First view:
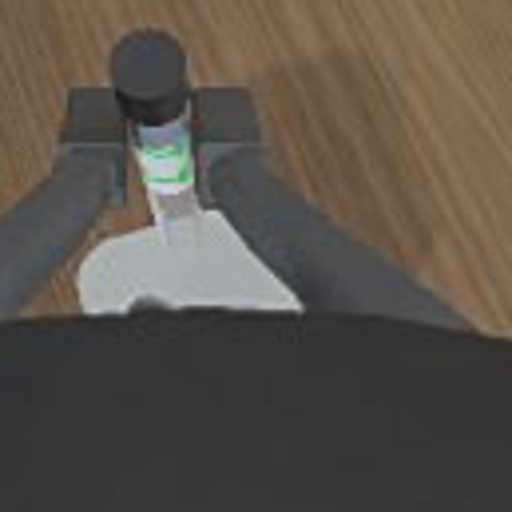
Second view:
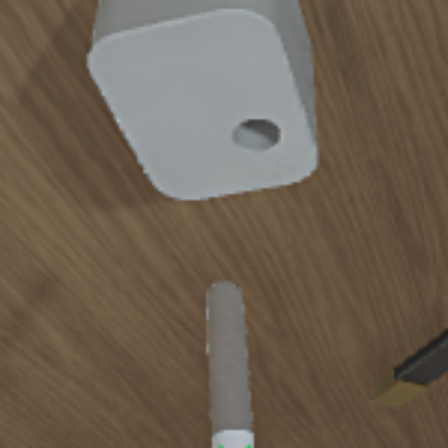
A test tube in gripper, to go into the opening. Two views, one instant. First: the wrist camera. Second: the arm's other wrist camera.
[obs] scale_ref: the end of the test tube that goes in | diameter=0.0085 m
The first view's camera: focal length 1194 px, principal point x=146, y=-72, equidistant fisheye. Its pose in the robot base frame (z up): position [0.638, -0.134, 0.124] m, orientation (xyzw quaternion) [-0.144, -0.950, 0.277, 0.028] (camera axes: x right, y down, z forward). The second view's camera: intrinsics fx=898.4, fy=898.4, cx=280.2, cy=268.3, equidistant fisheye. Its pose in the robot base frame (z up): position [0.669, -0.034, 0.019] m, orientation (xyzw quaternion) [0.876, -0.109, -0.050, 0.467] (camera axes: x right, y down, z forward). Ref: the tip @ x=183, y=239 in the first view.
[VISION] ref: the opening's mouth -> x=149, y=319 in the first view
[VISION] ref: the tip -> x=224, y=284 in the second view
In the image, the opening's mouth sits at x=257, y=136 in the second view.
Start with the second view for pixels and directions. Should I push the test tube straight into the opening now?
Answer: Not yet. Swing the test tube's back end 3.7° left, pivoting on its tip. Move the test tube 7 mm right and 6 mm towards the camera. Then guide it straight in.
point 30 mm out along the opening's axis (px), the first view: x=146, y=283
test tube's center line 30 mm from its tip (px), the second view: x=230, y=403
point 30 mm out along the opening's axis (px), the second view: x=257, y=233
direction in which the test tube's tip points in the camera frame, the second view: [-0.08, -0.83, 0.55]
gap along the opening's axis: 40 mm
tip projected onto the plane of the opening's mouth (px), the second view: x=227, y=151
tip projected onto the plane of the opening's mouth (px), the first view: x=183, y=293
